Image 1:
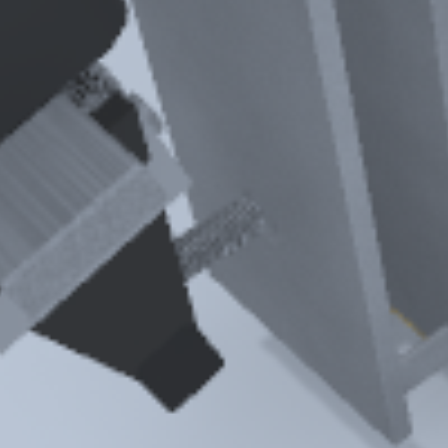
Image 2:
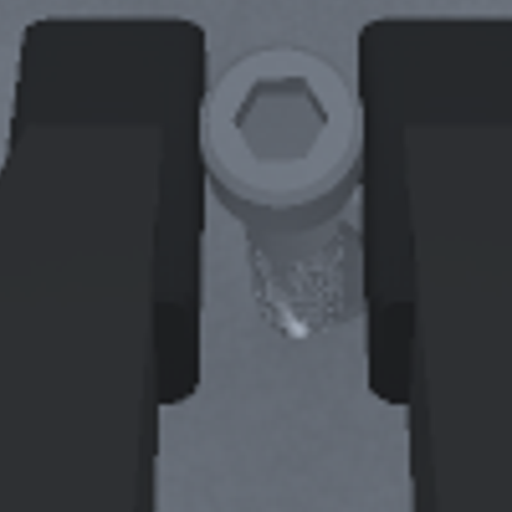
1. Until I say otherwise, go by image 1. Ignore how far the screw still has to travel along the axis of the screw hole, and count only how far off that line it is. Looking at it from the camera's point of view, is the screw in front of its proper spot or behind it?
front
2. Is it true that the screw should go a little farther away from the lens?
Yes
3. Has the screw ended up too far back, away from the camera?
No
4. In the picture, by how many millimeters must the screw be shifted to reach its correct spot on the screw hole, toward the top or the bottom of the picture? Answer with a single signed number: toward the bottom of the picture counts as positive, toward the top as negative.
+0.9 mm
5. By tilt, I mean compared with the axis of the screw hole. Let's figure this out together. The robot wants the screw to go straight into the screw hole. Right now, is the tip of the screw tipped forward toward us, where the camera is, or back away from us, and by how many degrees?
Back away from us, 3 degrees.
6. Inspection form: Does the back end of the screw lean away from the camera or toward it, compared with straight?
The back end leans 3° toward the camera.
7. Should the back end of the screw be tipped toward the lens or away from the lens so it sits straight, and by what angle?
Away from the lens, 3°
